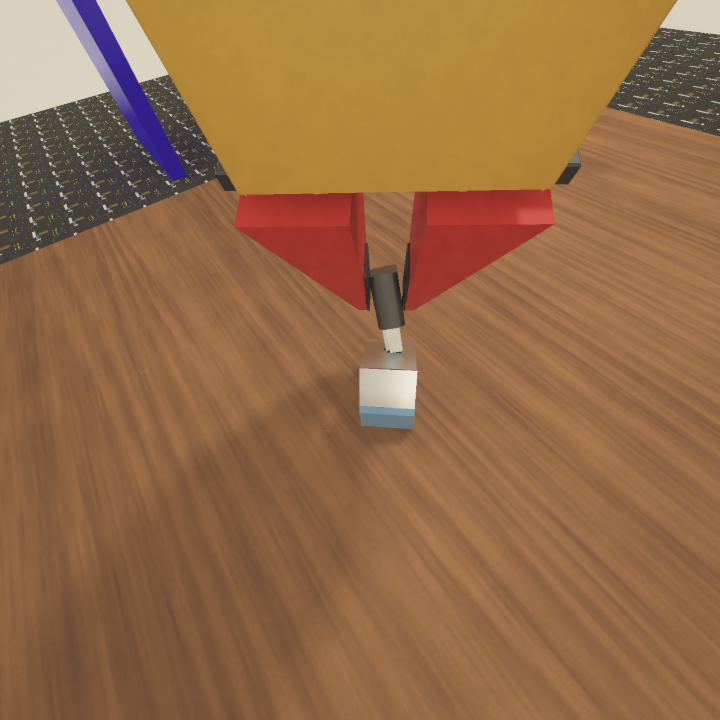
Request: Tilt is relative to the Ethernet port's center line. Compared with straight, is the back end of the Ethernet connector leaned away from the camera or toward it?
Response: Toward the camera
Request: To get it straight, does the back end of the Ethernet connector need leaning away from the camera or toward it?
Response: Away from the camera
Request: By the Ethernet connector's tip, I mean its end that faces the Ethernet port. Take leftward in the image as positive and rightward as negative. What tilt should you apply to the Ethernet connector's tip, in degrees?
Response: 11°
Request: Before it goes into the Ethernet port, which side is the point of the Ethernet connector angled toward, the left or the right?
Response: It's angled toward the right.
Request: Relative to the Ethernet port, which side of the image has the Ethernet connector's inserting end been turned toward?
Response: Right
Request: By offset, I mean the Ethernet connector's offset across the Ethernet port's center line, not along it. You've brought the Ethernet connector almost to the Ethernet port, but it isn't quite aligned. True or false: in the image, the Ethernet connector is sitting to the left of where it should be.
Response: False
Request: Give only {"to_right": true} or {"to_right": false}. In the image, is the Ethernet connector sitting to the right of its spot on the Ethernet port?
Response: {"to_right": true}
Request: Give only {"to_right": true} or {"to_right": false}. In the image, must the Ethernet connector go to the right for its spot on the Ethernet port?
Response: {"to_right": false}
